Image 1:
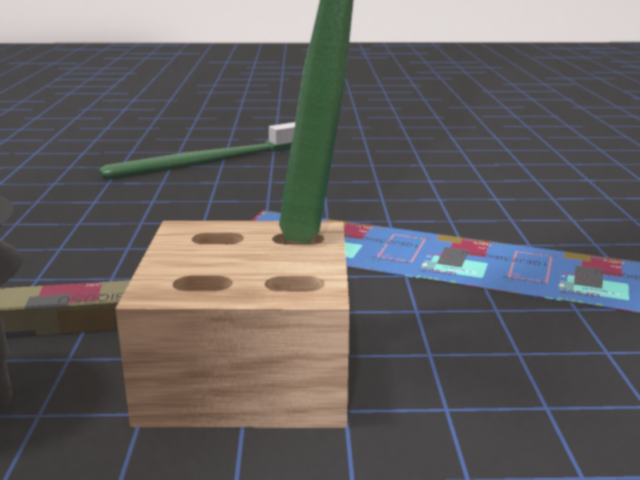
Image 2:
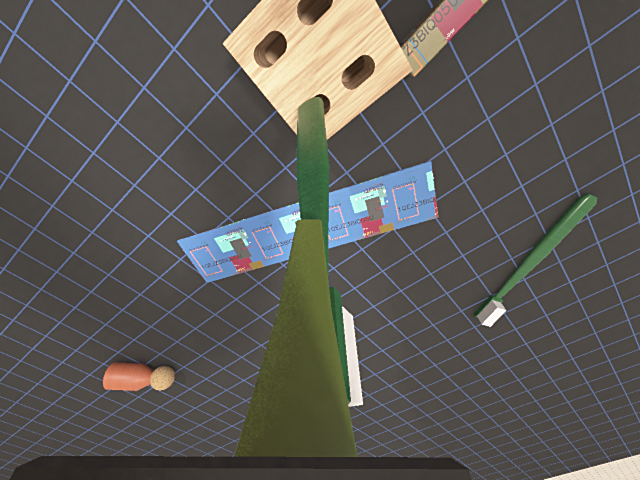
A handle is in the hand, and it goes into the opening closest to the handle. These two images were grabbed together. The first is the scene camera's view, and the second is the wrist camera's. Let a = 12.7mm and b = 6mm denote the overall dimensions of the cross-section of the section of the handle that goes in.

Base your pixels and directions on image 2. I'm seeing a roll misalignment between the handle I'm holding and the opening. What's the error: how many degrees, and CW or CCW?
9° CW
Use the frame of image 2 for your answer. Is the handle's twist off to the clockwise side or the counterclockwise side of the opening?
clockwise
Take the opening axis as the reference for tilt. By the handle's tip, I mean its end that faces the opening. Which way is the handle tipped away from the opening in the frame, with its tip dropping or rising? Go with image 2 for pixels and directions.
rising
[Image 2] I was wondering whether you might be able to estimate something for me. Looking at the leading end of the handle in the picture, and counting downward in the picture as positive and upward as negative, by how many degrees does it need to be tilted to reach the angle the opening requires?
+17°
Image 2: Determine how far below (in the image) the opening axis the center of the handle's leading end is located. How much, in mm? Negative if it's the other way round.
-3.2
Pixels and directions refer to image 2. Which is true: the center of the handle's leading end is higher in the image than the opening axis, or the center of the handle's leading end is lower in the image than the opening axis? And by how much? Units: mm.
3.2 mm higher
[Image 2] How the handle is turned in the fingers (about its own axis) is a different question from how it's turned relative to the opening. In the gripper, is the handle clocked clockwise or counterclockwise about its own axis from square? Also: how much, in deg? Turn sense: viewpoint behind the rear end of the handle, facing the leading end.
28° counterclockwise
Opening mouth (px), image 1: [298, 238]
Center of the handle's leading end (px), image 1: [297, 241]
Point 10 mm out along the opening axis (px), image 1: [297, 208]
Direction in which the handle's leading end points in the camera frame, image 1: [-0.17, 0.97, 0.15]
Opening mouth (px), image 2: [315, 109]
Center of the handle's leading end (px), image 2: [310, 102]
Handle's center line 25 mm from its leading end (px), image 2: [311, 131]
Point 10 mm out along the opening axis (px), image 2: [314, 113]
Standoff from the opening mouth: 0.9 mm
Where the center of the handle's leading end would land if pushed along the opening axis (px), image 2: [310, 102]
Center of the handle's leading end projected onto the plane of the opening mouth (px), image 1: [297, 243]
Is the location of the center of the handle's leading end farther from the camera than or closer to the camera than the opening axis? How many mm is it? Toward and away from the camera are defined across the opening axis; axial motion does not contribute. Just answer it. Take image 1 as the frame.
3.9 mm closer
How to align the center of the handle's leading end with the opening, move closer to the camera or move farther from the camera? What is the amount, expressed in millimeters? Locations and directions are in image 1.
3.9 mm farther
